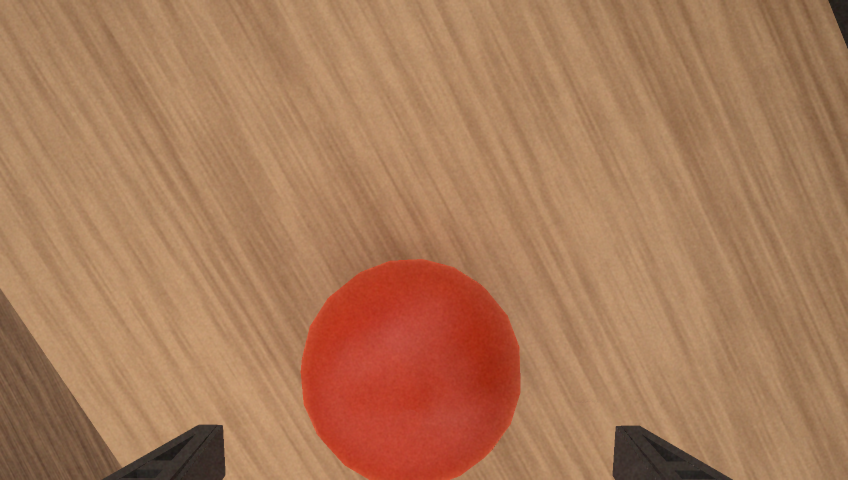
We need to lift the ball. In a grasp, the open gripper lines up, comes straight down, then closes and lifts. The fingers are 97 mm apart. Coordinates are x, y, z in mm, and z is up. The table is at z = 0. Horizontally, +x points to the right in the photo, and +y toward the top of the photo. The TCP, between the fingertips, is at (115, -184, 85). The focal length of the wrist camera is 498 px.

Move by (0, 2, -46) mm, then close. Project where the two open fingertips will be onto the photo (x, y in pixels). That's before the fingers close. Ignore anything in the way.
(275, 367) and (560, 368)

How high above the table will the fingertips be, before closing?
39 mm

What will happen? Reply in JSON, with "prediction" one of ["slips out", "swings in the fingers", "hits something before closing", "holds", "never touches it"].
{"prediction": "holds"}
